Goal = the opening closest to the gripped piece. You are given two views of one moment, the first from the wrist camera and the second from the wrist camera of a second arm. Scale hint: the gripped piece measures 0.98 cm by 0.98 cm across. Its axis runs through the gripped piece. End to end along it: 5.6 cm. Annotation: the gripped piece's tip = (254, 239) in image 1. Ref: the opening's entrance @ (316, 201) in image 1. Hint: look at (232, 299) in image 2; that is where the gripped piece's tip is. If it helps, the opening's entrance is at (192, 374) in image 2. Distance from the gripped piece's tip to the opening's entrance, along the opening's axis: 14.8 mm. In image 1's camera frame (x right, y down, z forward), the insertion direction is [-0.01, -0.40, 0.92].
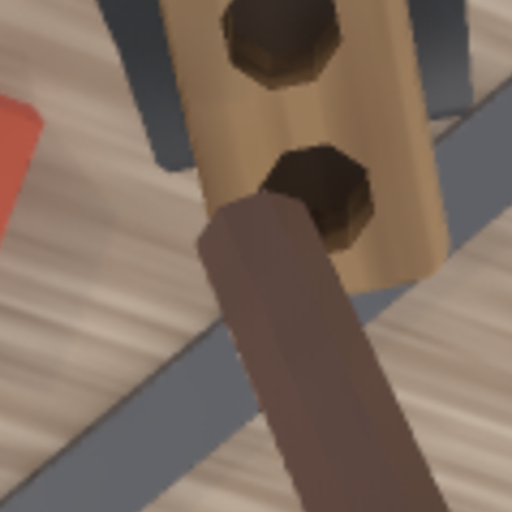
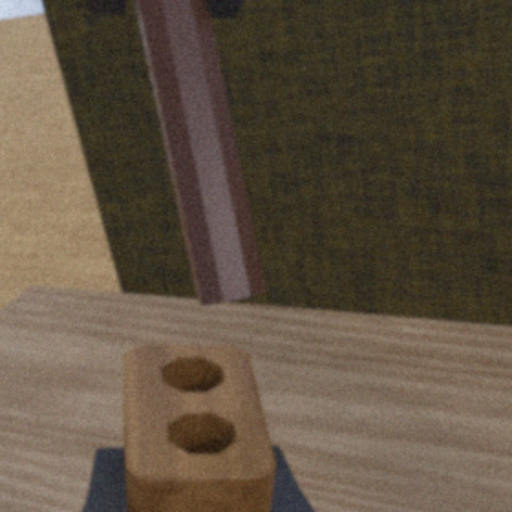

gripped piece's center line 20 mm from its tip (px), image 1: (326, 402)
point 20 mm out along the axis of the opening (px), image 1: (319, 264)
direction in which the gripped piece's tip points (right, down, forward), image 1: [-0.30, -0.73, 0.62]
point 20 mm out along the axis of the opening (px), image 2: (198, 263)
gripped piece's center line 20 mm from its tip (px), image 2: (205, 168)
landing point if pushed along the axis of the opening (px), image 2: (225, 379)
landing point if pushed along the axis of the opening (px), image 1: (256, 193)
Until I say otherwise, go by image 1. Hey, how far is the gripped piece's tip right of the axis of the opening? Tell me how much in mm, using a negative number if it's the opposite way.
-5
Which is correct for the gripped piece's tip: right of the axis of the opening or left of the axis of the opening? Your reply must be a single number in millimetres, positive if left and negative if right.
5
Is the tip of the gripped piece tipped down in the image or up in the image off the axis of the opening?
up
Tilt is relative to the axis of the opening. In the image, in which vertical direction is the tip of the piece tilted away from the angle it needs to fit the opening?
Up
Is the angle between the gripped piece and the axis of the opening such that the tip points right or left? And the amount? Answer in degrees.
17 deg left
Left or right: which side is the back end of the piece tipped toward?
Right
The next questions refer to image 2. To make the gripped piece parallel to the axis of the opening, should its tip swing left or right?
left
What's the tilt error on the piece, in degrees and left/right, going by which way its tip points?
15° right
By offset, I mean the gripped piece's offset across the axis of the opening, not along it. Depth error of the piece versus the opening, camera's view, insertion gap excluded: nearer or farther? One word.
nearer
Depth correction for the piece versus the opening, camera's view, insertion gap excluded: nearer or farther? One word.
farther
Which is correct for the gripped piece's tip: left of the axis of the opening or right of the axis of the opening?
right
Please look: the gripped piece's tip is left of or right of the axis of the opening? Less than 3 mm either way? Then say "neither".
right
